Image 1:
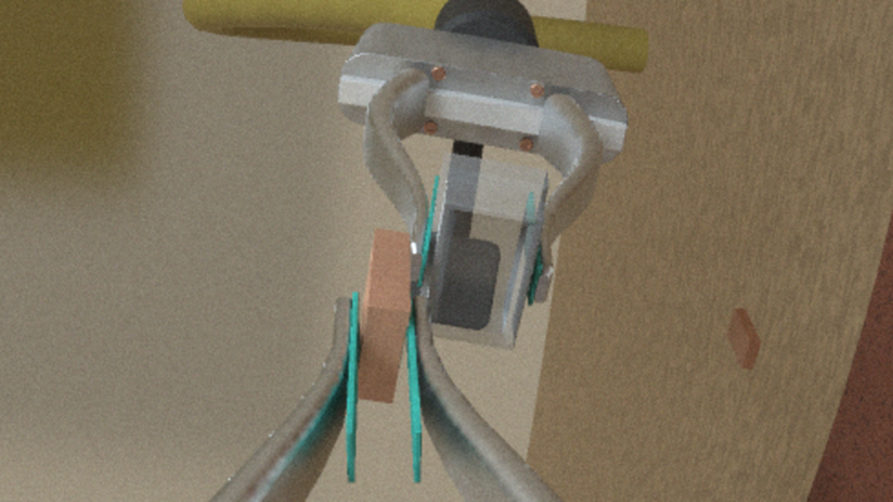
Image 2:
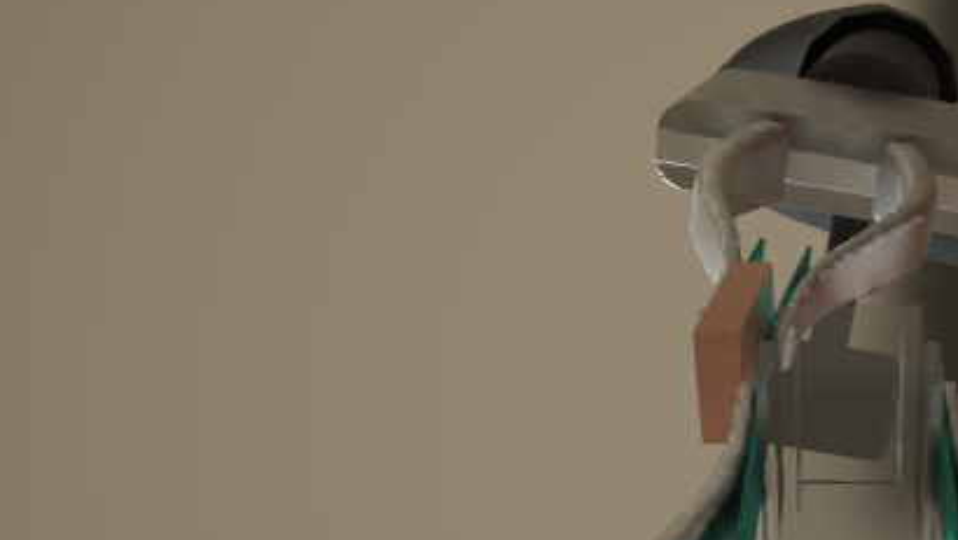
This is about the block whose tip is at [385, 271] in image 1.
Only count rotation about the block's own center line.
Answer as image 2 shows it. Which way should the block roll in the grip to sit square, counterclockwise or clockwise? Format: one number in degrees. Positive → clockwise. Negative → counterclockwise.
9

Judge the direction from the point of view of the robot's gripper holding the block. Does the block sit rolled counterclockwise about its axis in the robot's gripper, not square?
No

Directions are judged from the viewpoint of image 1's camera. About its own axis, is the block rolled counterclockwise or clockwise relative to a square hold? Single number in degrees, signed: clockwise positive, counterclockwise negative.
9

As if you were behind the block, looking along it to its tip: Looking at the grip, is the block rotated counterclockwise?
No
